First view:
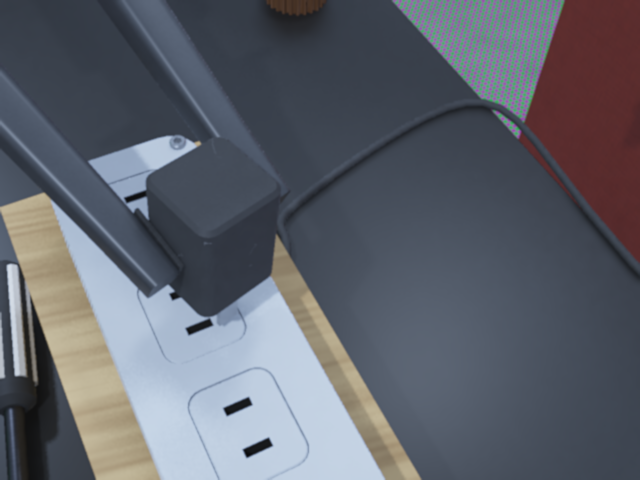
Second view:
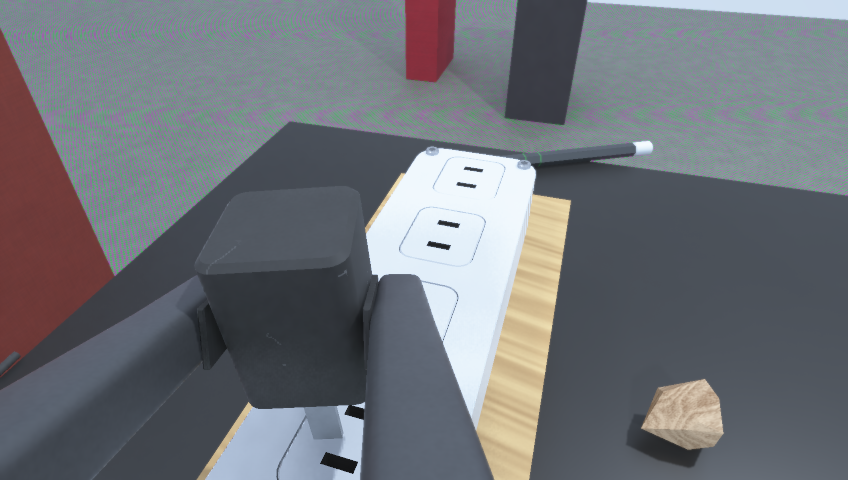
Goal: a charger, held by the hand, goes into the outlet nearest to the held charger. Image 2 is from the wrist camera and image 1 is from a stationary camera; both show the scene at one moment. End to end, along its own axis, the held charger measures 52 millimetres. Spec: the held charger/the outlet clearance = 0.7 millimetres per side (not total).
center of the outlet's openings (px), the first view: (191, 309)
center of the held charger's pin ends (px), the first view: (212, 304)
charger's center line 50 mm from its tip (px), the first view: (213, 187)
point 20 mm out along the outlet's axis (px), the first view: (184, 269)
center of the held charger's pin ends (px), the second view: (332, 412)
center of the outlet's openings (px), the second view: (350, 437)
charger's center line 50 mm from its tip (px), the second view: (284, 230)
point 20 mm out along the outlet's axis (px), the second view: (343, 380)
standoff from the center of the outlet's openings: 3.0 mm
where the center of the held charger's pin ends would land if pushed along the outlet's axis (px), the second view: (333, 419)
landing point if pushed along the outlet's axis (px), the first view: (212, 310)
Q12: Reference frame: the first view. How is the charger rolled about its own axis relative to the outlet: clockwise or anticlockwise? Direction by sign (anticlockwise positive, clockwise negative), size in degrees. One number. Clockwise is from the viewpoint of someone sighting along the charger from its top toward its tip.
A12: +17.5
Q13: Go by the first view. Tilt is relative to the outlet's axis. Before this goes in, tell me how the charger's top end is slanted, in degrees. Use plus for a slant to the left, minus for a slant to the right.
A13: -4.6°
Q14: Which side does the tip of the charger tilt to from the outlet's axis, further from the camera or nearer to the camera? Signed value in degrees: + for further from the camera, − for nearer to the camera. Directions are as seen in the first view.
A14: -0.7
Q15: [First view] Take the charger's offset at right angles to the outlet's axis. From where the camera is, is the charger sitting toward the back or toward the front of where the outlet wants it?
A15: front
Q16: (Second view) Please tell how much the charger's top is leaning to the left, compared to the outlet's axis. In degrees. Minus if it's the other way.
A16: +3.7
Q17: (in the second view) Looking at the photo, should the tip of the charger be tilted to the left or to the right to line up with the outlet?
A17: To the left.
